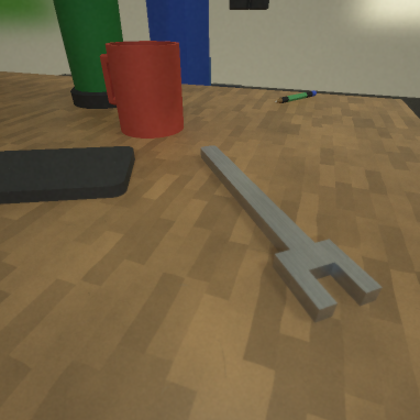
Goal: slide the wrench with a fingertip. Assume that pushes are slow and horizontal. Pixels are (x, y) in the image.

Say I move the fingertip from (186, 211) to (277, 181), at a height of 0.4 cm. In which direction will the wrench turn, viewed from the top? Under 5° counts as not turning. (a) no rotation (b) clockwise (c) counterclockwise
b

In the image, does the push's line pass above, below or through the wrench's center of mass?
Above it

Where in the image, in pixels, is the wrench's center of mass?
(258, 205)
